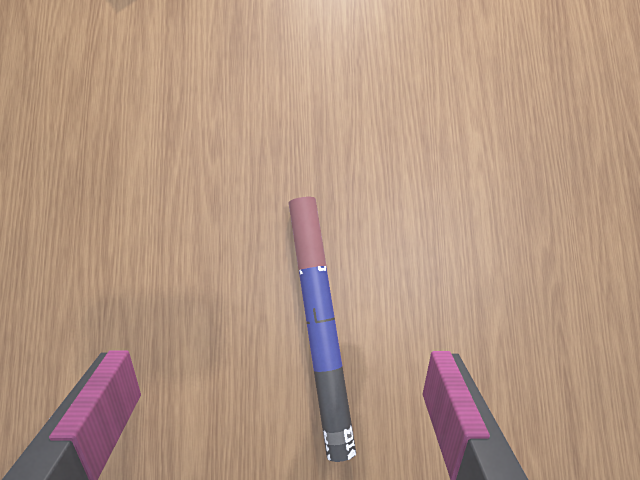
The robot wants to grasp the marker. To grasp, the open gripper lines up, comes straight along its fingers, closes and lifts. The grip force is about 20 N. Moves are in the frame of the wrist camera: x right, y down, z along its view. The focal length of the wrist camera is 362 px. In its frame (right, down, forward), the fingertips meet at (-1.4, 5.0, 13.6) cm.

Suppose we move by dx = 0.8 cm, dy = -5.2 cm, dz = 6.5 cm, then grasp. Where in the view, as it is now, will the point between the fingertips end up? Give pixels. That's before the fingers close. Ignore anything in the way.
(309, 236)

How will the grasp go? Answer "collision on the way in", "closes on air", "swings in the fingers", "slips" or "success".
success
